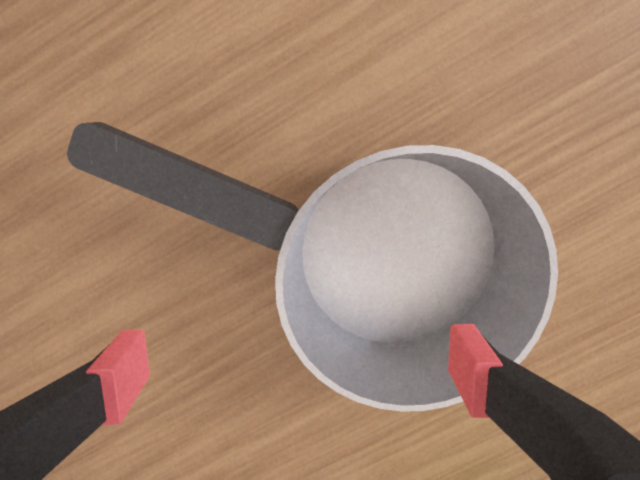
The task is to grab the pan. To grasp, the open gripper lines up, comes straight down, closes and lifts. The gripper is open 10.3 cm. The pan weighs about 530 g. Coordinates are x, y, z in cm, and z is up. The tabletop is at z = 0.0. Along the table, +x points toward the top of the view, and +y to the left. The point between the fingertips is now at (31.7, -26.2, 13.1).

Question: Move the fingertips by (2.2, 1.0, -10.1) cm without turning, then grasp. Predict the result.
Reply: It swings in the fingers, since they grip too far from its center of mass.

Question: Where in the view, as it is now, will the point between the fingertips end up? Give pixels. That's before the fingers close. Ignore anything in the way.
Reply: (285, 221)

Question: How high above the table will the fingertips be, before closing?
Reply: 2.9 cm
